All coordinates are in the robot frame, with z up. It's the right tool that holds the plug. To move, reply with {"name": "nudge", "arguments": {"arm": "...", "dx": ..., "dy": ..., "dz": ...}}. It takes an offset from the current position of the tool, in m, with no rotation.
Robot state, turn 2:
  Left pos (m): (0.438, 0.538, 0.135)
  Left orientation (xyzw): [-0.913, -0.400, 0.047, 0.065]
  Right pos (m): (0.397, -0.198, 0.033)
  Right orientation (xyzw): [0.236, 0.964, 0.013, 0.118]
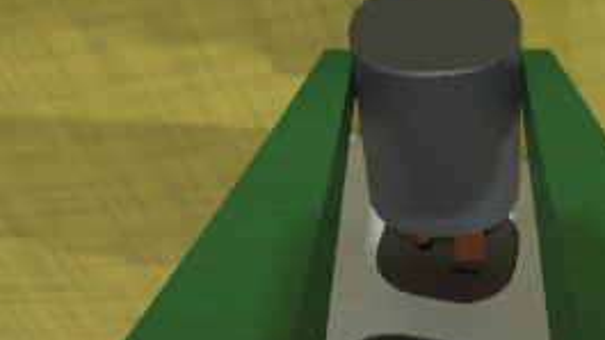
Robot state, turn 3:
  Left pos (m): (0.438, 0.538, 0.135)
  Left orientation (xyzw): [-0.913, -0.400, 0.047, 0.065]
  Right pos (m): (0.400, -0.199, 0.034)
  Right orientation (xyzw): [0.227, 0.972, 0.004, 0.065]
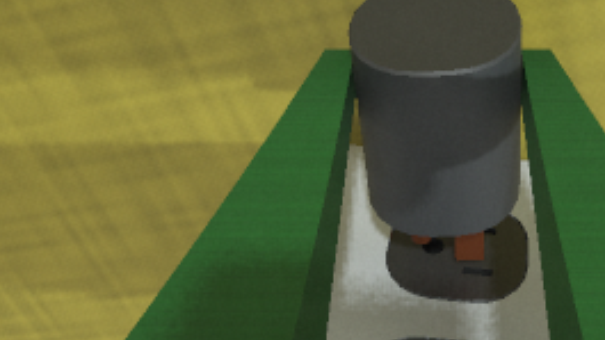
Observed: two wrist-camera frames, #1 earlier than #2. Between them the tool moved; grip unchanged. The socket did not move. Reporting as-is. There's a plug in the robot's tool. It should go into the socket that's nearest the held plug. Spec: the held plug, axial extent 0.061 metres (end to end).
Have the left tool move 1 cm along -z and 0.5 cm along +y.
{"name": "nudge", "arguments": {"arm": "left", "dx": 0.000, "dy": 0.005, "dz": -0.010}}
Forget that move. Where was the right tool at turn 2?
(0.397, -0.198, 0.033)
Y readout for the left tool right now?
0.538
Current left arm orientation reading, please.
[-0.913, -0.400, 0.047, 0.065]
